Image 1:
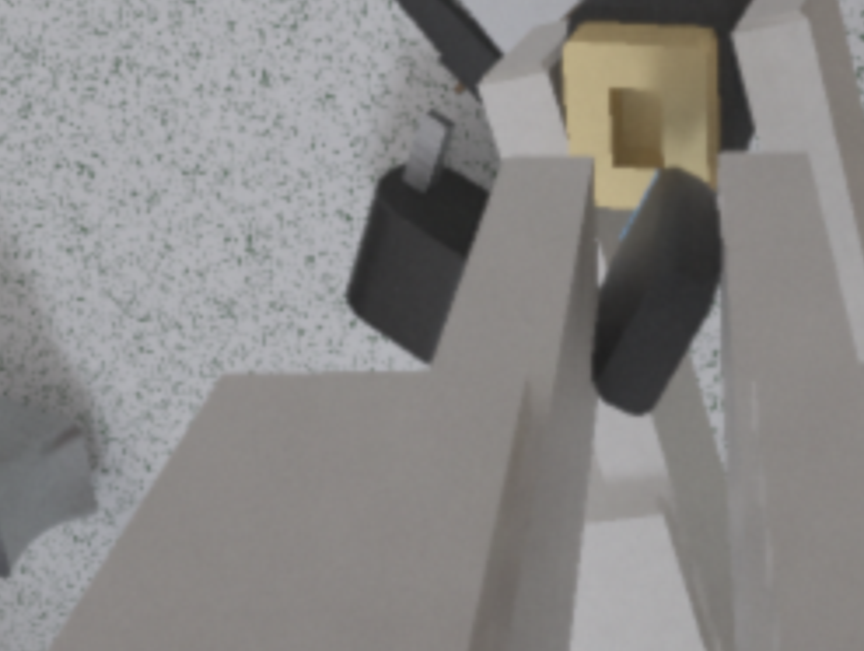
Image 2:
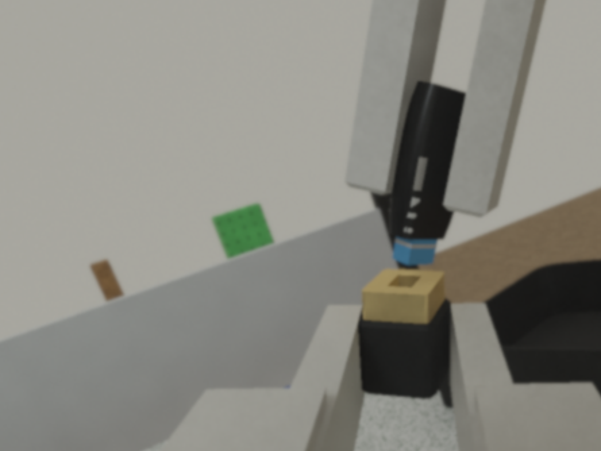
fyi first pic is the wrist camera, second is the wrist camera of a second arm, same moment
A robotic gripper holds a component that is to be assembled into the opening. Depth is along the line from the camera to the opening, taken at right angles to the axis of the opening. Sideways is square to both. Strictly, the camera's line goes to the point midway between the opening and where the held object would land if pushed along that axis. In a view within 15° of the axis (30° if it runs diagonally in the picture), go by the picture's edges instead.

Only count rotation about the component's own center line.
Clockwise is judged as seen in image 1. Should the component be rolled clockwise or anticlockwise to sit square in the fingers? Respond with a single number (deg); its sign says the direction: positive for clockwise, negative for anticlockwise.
-29
